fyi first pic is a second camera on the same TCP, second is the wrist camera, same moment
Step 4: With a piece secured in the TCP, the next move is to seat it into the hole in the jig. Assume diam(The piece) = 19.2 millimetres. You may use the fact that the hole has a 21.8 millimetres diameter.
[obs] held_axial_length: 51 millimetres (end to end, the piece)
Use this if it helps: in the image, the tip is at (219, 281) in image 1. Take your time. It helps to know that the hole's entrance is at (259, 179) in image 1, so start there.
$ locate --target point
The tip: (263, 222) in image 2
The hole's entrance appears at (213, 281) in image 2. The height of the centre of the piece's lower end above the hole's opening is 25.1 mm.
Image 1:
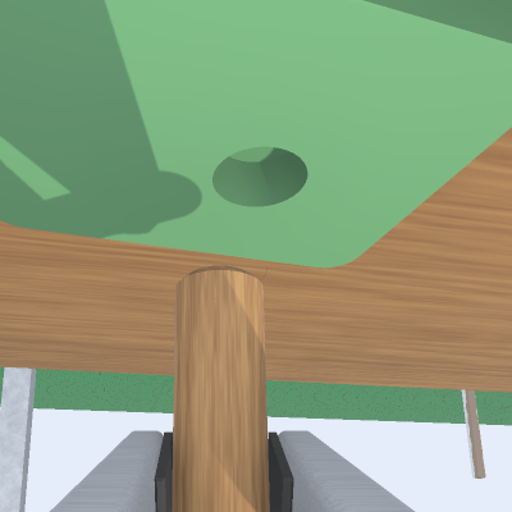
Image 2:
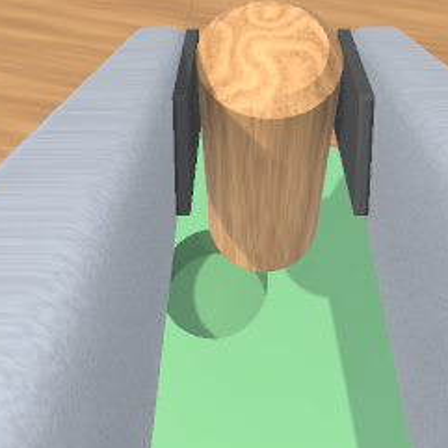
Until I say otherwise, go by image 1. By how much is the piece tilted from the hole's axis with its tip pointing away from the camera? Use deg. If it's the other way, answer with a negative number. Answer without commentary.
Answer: 0.0

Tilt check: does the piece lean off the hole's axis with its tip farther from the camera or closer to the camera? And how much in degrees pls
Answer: 0.0°
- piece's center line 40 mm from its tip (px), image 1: (220, 465)
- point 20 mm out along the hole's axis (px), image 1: (262, 258)
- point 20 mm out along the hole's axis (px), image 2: (210, 238)
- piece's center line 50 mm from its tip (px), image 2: (269, 50)
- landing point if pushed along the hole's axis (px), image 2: (260, 277)
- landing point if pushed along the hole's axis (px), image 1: (218, 181)
